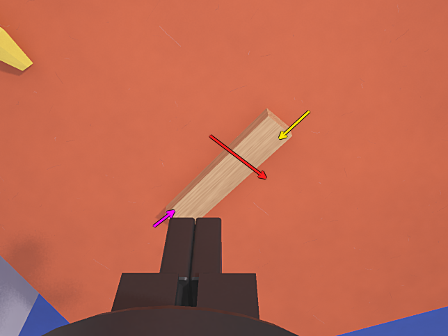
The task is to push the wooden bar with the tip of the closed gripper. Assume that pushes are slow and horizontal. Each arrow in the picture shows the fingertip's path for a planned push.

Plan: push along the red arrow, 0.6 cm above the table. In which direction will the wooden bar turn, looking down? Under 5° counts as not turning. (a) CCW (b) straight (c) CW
c
